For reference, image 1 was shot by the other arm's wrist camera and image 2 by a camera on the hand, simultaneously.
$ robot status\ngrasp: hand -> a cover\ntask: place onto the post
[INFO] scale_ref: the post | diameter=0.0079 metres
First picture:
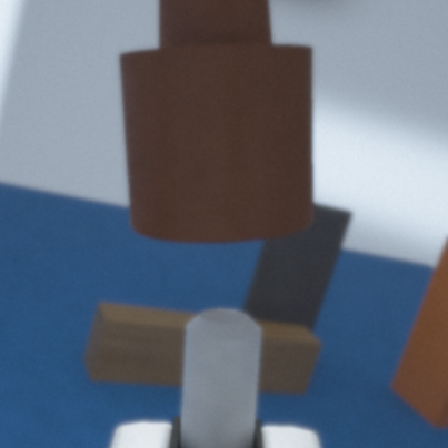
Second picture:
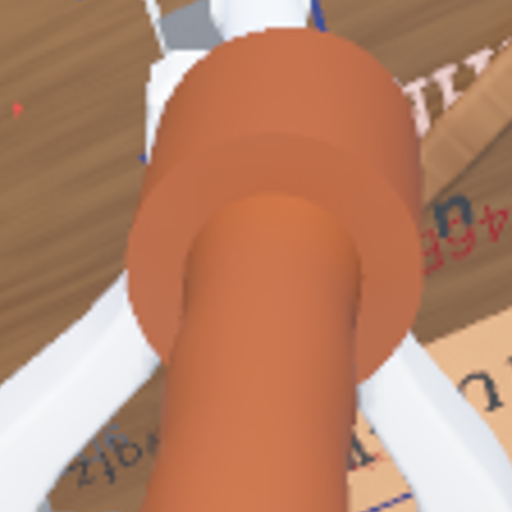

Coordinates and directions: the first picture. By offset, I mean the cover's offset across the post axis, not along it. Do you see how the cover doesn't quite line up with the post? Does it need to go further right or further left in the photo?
It needs to go further right.
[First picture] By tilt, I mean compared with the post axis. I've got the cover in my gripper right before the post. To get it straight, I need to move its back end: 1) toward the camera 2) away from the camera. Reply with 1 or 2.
2
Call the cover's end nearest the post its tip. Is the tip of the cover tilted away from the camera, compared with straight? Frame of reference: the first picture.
Yes
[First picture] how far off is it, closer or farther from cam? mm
farther, 4 mm
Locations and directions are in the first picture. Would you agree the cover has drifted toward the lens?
No
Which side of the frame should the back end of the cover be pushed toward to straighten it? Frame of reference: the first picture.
Right
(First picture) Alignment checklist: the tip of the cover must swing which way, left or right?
left
